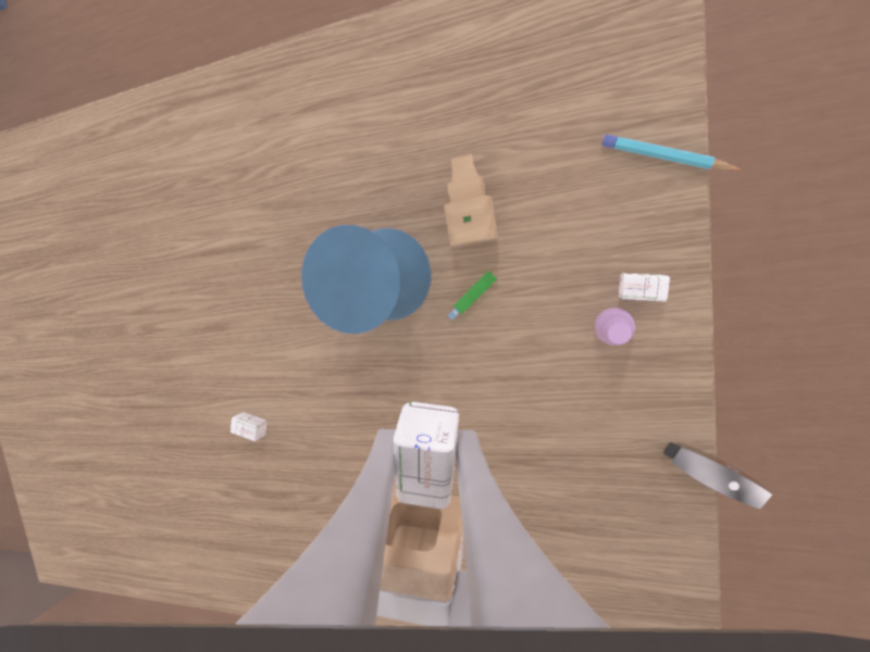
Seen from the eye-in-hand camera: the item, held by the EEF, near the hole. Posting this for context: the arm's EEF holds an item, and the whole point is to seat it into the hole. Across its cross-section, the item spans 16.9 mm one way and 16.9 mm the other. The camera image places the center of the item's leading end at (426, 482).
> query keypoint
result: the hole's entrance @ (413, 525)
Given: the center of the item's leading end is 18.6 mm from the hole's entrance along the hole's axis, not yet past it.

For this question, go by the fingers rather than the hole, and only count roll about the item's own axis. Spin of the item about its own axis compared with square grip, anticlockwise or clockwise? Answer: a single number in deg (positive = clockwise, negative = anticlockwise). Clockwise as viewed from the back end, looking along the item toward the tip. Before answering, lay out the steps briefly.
Across its tip, its midline runs from (402, 479) to (450, 486)
Square in the fingers, that would run from (401, 482) to (450, 483)
So it's rolled about 9° clockwise
Answer: 9
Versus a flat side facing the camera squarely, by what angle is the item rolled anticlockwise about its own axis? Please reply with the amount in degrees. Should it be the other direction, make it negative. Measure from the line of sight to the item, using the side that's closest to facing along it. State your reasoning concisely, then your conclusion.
Across its tip, its midline runs from (402, 479) to (450, 486)
Square to the camera, that would run from (401, 482) to (450, 483)
So it's rolled about 9° clockwise
Answer: -9
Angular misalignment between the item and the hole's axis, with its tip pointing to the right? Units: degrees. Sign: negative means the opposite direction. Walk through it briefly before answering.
Tip at (426, 482)
20 mm back along its center line: (427, 442)
If it were straight, that would be at (424, 433)
The difference has a component of 2.2 px to the right
At about 3.33 px/mm, that's 2.2 / 3.33 = 0.7 mm
Its back end leans asin(0.7 / 20) = 2° that way, so its tip points to the left
Answer: -2
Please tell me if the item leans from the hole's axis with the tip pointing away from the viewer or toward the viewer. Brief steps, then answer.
If it were straight, the item would be seen about 45° from end-on
It's seen about 34° from end-on
Its back end leans 45 - 34 = 11° toward the viewer, so its tip points away from the viewer
Answer: away
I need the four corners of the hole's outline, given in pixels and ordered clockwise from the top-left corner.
(394, 500), (443, 507), (433, 553), (379, 544)
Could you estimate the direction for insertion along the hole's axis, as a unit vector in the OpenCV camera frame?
[0.03, 0.91, 0.41]
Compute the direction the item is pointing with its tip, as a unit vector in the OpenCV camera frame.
[-0.02, 0.82, 0.57]
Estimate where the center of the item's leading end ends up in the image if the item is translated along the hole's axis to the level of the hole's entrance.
(428, 523)
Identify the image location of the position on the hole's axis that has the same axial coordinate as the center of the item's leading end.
(410, 484)
